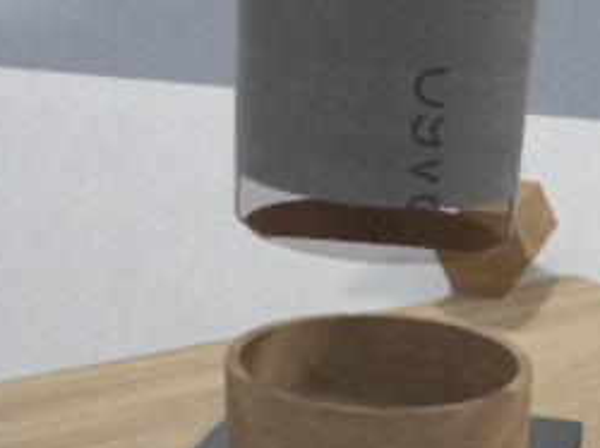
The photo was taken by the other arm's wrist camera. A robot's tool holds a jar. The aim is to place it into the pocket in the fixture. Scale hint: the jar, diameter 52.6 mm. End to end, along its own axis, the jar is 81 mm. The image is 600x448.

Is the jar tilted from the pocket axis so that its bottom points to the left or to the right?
left
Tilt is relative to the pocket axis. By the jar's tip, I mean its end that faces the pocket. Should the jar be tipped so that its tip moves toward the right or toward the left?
Its tip should move toward the right.
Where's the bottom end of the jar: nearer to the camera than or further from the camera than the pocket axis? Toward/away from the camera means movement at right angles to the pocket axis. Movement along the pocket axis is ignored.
further
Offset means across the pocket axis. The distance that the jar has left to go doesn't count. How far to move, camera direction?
6 mm toward the camera.
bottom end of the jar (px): [374, 229]
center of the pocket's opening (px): [380, 357]
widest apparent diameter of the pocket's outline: 281 px
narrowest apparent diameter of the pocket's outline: 92 px
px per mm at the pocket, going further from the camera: 1.7
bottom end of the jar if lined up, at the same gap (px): [383, 237]
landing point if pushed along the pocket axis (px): [371, 348]
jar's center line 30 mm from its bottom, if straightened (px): [378, 61]
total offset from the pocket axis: 6 mm
